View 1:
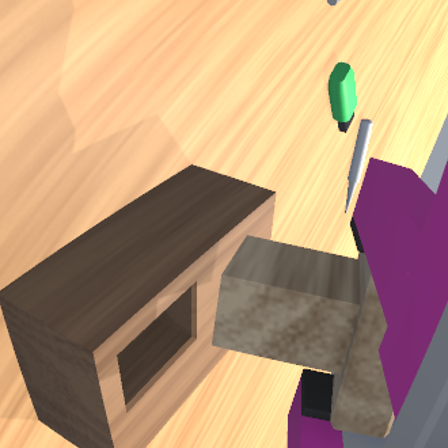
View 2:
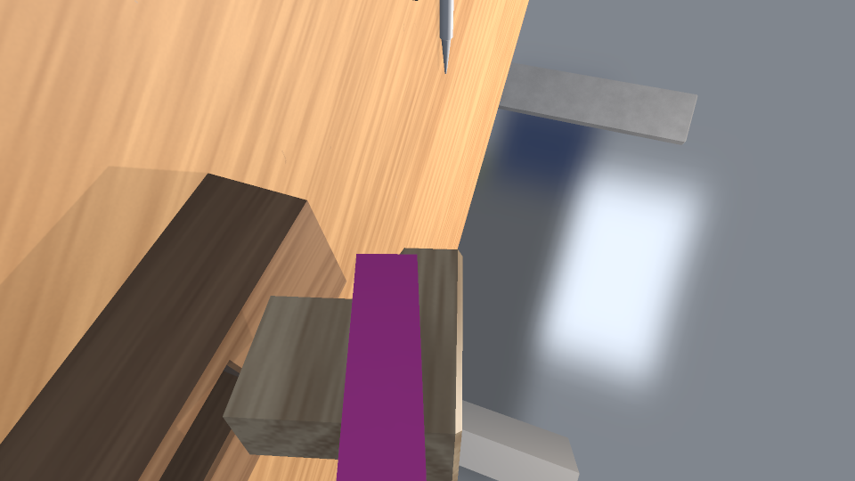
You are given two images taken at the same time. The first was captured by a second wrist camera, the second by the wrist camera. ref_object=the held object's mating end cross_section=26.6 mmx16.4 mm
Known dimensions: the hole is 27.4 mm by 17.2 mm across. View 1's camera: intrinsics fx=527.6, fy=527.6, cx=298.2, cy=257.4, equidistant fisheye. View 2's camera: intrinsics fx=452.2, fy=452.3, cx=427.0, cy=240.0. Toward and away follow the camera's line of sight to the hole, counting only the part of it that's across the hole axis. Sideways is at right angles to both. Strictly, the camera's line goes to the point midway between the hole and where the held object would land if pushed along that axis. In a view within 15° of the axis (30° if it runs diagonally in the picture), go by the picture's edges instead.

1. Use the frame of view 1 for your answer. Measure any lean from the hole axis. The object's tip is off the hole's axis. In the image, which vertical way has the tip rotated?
Down
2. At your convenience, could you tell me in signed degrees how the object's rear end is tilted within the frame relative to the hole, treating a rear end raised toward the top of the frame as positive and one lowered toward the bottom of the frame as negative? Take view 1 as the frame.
+11.0°
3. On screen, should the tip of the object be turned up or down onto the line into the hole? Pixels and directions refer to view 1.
up
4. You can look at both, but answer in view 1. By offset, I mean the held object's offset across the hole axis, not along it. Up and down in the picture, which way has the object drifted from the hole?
Up
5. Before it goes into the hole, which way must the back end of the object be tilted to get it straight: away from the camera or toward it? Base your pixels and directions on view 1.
The back end must be tilted 13.1° toward the camera.
